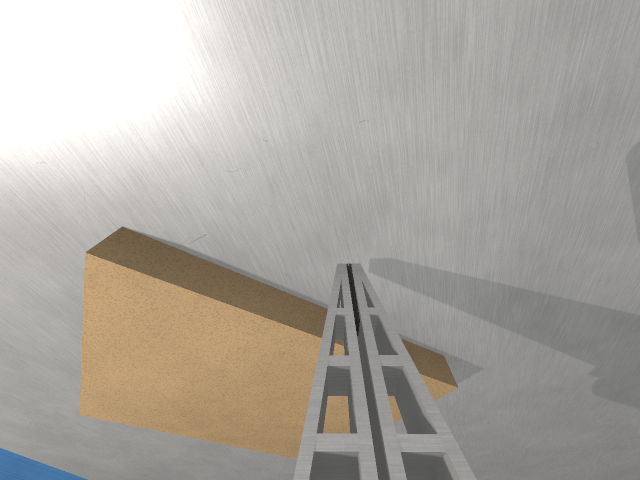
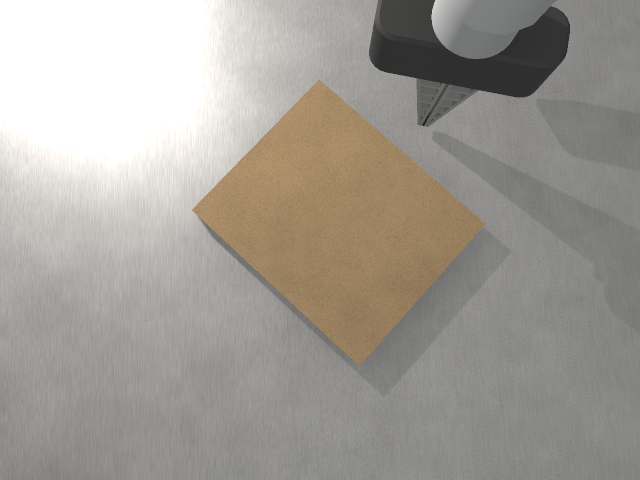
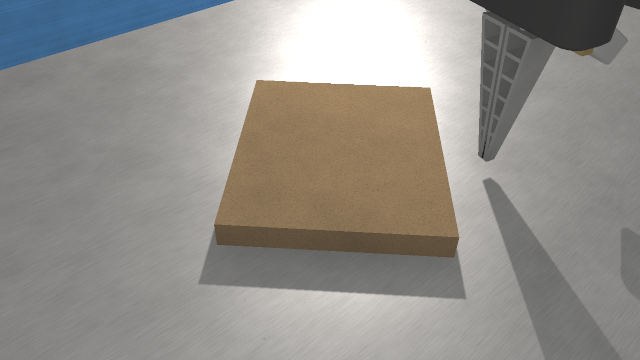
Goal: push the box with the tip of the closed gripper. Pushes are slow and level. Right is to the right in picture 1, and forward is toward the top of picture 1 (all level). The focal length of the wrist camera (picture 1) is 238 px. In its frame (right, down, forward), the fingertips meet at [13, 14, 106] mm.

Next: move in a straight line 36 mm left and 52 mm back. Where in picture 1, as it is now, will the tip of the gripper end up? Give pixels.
[278, 340]

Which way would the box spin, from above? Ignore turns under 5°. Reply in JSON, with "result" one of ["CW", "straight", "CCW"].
{"result": "straight"}
